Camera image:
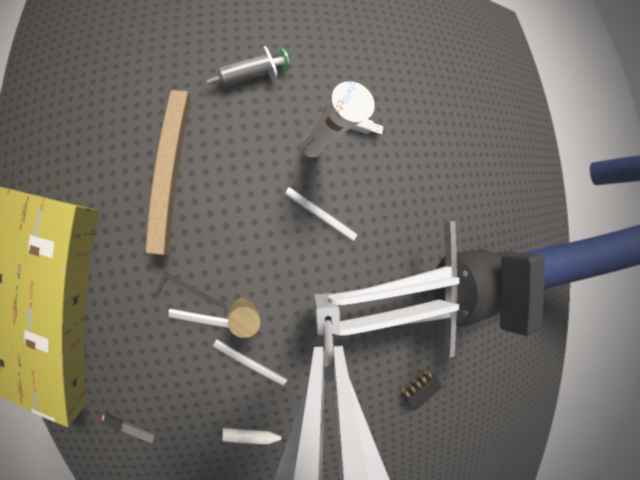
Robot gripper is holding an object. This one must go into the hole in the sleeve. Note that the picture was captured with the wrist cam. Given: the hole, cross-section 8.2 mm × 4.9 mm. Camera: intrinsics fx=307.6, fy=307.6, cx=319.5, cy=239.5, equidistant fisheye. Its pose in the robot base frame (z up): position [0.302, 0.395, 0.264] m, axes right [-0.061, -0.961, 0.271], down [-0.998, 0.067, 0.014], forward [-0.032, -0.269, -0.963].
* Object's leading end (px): (327, 326)
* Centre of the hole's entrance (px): (328, 321)
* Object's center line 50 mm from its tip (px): (328, 353)
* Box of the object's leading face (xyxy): [324, 320, 331, 331]
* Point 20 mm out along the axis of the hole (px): (331, 331)
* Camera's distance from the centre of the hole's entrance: 20.2 cm
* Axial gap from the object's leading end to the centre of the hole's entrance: 0.4 mm
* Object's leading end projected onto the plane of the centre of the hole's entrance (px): (327, 325)
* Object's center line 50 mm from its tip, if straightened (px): (336, 355)
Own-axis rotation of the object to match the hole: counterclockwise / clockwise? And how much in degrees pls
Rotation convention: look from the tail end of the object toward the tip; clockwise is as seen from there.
Counterclockwise, 2°
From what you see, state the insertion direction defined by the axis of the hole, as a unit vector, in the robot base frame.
[0.00, -0.22, -0.98]
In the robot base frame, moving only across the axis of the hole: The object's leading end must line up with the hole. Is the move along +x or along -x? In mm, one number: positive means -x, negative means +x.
-3.0
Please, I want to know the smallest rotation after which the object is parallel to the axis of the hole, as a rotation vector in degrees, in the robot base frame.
[4, -2, 0]
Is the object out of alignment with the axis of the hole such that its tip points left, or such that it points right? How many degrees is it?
Right, 4°
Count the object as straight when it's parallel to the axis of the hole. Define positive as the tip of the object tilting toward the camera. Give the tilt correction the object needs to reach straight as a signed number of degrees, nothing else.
3
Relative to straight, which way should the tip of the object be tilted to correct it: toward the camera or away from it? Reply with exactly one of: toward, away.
toward
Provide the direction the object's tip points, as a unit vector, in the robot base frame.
[-0.03, -0.29, -0.96]
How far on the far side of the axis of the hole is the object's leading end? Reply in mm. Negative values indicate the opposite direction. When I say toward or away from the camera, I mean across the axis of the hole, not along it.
2.8
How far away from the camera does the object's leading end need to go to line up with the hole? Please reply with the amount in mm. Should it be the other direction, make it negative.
-2.8
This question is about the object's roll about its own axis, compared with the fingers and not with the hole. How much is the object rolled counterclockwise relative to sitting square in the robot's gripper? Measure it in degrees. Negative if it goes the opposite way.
0
